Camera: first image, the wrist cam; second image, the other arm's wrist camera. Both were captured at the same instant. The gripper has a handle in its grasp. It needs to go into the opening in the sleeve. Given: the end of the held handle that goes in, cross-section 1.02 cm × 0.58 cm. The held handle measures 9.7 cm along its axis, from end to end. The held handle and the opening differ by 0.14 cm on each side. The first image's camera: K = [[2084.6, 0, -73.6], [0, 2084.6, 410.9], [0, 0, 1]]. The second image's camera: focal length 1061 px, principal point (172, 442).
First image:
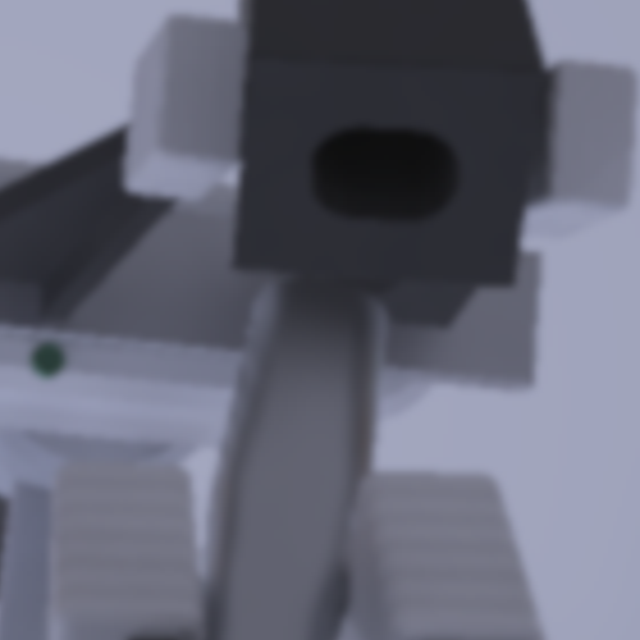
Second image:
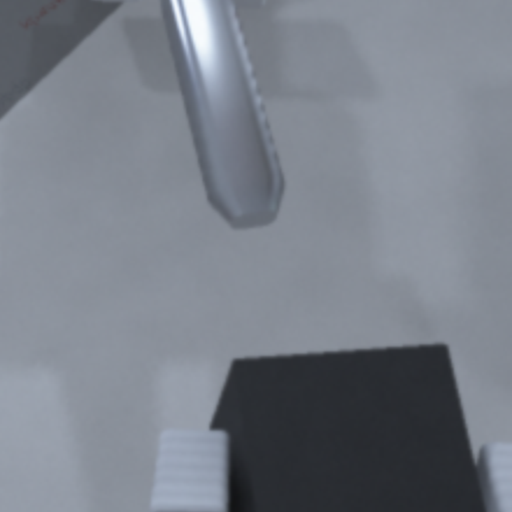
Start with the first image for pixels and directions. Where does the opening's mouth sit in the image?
(383, 174)

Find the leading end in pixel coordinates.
(322, 297)

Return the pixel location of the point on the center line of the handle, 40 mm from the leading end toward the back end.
(281, 554)

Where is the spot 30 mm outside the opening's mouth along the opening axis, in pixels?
(394, 327)

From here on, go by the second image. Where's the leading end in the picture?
(253, 220)

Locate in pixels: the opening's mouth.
(320, 385)

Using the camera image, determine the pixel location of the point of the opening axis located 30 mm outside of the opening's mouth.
(281, 176)

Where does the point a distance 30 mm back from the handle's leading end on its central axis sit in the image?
(205, 36)

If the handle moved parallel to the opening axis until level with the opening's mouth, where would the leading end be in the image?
(281, 384)

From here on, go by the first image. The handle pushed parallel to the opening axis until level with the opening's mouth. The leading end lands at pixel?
(322, 186)

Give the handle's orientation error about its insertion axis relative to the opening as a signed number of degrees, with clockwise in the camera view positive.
4°

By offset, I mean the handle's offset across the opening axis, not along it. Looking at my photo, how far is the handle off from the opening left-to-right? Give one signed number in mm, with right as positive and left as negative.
-5 mm

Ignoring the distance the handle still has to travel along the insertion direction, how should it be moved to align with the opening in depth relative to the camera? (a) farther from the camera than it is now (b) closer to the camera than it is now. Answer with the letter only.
b

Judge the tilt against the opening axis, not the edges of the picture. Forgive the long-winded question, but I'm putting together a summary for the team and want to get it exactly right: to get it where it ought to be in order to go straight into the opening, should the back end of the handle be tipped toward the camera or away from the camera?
Away

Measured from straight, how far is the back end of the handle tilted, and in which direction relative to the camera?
2°, toward the camera

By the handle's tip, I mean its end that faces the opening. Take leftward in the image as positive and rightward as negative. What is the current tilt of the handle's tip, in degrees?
-4°

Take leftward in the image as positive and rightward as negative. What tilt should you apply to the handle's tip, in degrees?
4°

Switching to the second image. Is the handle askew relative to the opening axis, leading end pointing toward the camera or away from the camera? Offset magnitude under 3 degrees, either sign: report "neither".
neither
